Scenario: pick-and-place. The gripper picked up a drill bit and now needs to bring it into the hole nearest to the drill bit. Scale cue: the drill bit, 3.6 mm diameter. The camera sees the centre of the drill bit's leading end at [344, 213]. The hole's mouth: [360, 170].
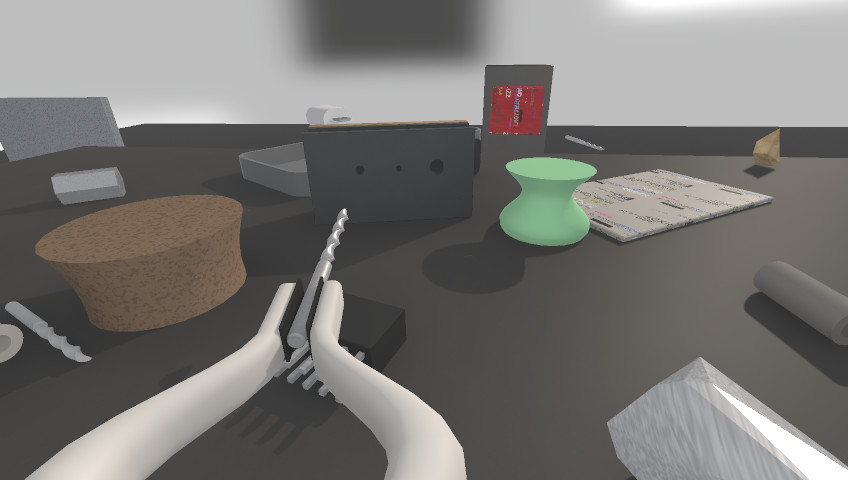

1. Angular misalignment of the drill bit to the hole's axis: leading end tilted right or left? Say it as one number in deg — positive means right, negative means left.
2.9
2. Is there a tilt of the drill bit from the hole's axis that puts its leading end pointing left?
no
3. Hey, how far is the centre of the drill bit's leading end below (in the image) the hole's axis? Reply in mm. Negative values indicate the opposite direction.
-2
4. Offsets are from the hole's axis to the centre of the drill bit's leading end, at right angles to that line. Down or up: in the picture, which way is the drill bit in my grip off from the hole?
up
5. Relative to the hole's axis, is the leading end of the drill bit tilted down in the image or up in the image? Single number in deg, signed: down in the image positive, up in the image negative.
-1.0
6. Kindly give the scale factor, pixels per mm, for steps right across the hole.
2.1
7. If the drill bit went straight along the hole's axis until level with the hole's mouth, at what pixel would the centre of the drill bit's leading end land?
[357, 165]
